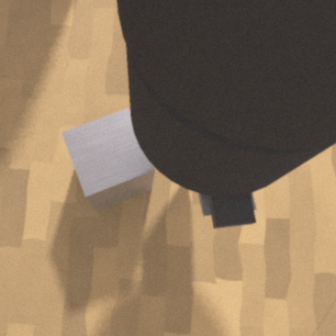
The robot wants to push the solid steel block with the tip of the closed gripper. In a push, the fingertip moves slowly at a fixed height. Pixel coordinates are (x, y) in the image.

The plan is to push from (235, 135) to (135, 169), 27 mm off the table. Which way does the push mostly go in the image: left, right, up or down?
left

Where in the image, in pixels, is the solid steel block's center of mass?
(111, 163)

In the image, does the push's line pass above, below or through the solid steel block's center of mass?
Below it

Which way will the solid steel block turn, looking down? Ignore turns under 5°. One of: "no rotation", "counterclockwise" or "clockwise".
clockwise
